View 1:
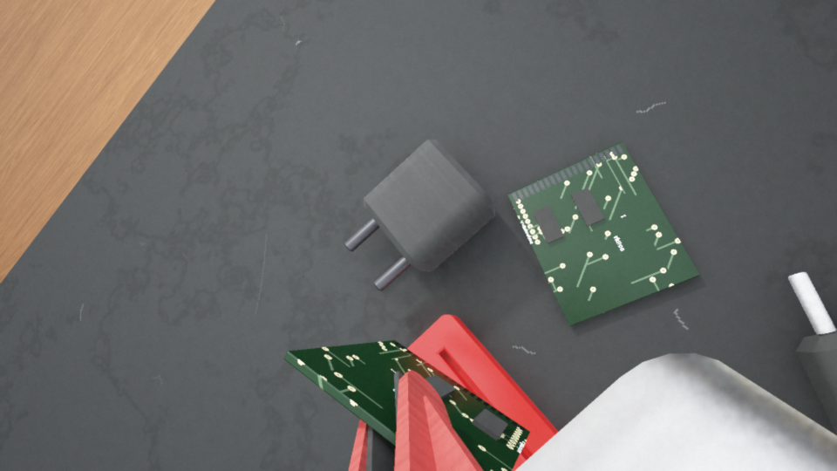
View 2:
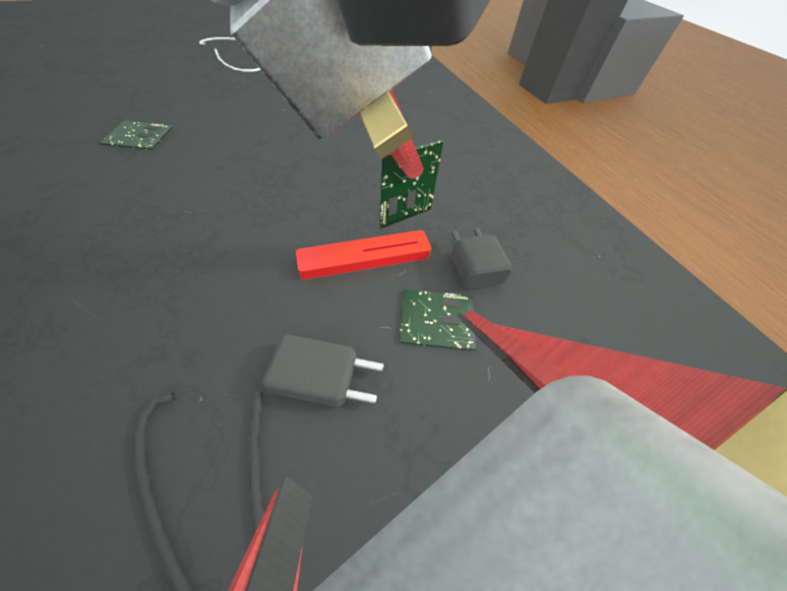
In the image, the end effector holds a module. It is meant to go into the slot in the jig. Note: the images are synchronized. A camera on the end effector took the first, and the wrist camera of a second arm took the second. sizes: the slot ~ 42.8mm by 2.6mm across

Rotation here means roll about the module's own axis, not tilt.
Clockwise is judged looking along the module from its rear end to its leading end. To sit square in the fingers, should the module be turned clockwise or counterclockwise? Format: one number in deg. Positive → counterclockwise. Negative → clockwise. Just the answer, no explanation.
-18
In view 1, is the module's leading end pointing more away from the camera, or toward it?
Away
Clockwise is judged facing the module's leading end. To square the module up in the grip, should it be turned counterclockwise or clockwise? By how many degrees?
Counterclockwise, 18 degrees
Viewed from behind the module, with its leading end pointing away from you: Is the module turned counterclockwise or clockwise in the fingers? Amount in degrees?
Counterclockwise, 18 degrees
